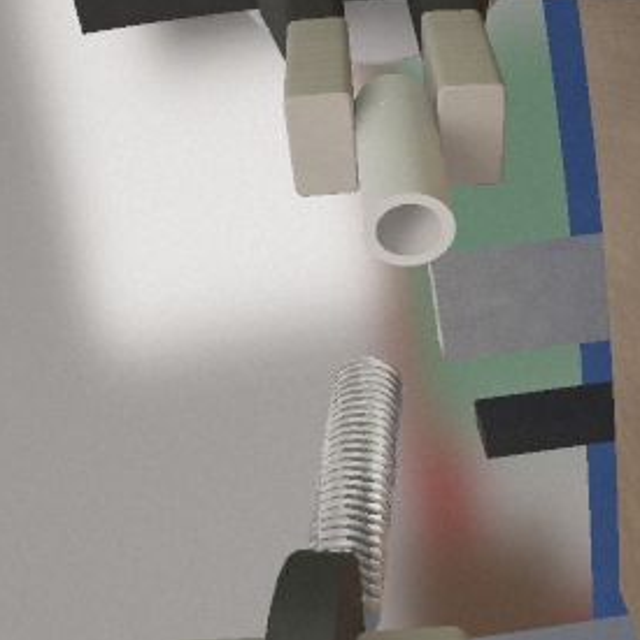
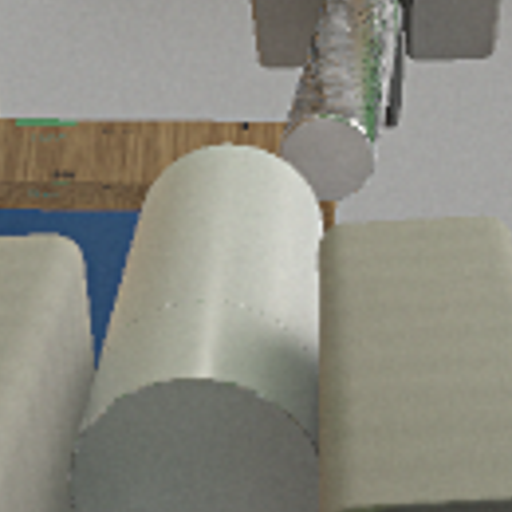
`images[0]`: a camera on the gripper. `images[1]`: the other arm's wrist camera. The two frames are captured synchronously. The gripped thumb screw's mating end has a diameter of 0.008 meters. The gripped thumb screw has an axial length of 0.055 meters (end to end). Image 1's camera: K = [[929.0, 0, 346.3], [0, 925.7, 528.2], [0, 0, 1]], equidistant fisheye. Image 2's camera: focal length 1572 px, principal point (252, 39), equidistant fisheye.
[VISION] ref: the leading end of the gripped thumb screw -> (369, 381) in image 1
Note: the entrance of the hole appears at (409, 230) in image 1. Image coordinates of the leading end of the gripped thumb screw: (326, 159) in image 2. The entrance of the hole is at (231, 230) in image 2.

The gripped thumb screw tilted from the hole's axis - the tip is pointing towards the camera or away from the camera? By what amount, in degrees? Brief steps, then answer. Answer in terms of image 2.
Tip at (326, 159)
30 mm back along its center line: (360, 23)
If it were straight, that would be at (323, 56)
The difference has a component of 36.5 px towards the camera
At about 9.94 px/mm, that's 36.5 / 9.94 = 3.7 mm
Its back end leans asin(3.7 / 30) = 7° that way, so its tip points away from the camera
So: away, 7°

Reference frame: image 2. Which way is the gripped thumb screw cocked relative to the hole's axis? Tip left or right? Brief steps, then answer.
Tip at (326, 159)
30 mm back along its center line: (360, 23)
If it were straight, that would be at (323, 56)
The difference has a component of 34.2 px right
At about 10.28 px/mm, that's 34.2 / 10.28 = 3.3 mm
Its back end leans asin(3.3 / 30) = 6° that way, so its tip points left
So: left

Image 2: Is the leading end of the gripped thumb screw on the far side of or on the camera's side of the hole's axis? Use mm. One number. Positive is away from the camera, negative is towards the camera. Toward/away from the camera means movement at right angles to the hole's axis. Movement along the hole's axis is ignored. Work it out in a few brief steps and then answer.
Image 2: tip at (326, 159), hole at (231, 230)
Image 1: tip at (369, 381), hole at (409, 230)
Let g be the gap along the axis, d the offset away from image 2's camera, and s the offset to the right in image 2
s ≈ 6.6 mm
In image 2 it looks 6.5 mm out along the axis: 0.38 g - 0.92 d + 0.08 s = 6.5
In image 1 it looks 16.5 mm out along the axis: 0.61 g + 0.79 d + 0.03 s = 16.5
Solving: g = 22.9 mm, d = 3.0 mm
So: 3.0

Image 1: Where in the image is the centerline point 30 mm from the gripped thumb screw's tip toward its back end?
(340, 595)

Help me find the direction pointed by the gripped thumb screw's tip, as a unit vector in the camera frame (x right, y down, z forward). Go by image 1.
[0.10, -0.76, 0.64]

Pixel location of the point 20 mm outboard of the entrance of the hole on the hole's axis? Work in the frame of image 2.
(243, 133)

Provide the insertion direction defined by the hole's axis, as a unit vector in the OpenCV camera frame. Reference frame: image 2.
[-0.04, 0.26, -0.96]

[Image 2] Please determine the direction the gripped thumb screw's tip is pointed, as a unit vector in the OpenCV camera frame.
[-0.15, 0.37, -0.92]

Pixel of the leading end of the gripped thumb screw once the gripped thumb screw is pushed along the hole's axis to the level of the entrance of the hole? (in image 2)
(329, 276)

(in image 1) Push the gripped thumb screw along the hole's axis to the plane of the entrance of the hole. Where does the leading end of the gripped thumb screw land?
(362, 254)

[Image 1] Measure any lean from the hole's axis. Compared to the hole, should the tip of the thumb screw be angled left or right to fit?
Left.

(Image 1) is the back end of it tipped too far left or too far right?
left
